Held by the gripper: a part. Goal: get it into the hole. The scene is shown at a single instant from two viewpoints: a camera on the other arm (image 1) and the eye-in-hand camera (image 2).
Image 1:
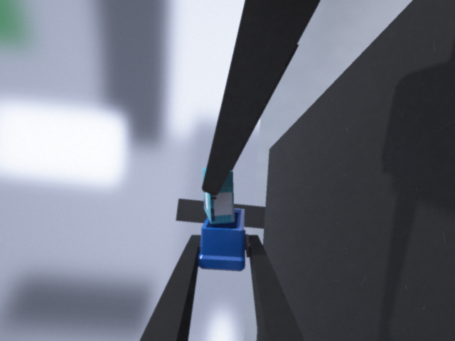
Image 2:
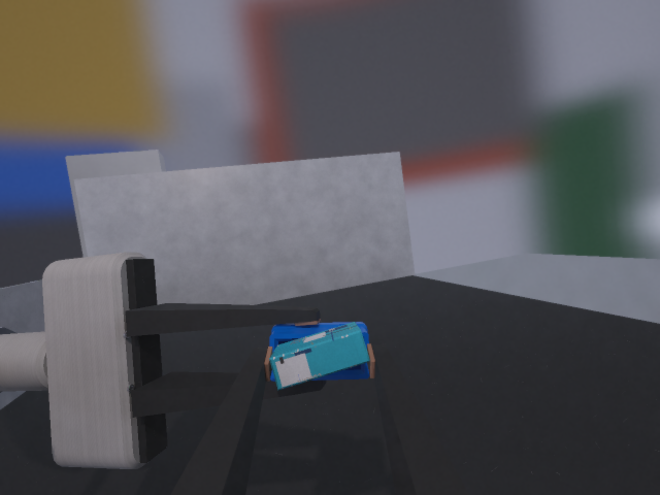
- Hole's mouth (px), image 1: (225, 217)
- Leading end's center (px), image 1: (217, 215)
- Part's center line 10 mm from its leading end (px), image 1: (217, 201)
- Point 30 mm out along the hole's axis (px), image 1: (226, 175)
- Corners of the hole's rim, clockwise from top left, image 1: (218, 209), (238, 209), (236, 227), (209, 226)
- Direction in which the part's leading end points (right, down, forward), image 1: [0.03, 1.00, 0.07]
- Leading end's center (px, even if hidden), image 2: (320, 346)
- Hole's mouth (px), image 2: (319, 356)
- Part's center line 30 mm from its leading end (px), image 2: (319, 358)
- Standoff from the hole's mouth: 0.9 mm
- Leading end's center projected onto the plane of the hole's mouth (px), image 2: (320, 345)
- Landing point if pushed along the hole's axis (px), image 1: (217, 216)
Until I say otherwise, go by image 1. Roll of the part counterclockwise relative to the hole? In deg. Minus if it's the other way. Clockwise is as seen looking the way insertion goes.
15.6
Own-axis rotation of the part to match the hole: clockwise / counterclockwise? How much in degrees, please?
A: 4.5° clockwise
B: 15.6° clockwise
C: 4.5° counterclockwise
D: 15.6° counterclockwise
B
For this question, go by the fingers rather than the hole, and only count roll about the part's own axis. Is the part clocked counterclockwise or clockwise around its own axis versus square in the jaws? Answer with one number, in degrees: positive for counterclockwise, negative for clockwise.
15.6
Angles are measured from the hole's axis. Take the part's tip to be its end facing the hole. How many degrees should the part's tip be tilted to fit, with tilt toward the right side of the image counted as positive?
-3.2°
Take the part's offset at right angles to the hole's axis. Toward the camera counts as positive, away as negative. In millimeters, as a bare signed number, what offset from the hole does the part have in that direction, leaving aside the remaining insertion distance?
-0.9
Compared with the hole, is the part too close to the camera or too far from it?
Too far
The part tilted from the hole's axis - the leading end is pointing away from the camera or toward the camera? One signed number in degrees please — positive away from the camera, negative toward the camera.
-0.6
